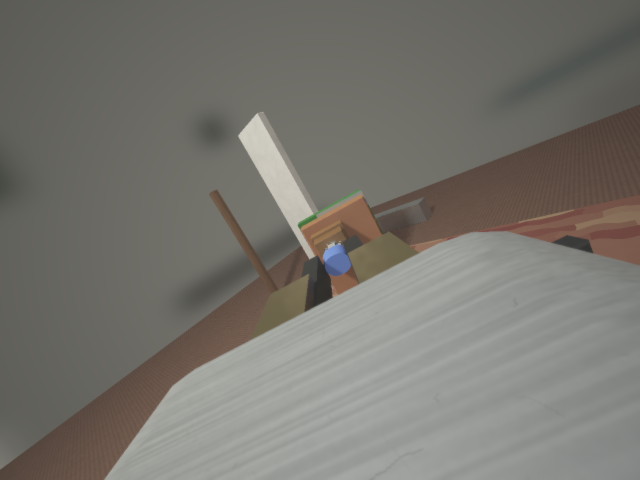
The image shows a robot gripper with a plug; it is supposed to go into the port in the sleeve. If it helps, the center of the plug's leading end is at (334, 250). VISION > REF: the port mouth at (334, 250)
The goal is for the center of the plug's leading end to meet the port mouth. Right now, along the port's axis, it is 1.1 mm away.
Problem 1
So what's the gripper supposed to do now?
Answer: It's lined up and straight, so push it straight in.
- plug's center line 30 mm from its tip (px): (337, 262)
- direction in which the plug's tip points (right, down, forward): [0.00, -0.20, 0.98]
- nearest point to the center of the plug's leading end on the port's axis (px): (334, 250)
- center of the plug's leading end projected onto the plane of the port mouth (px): (334, 250)
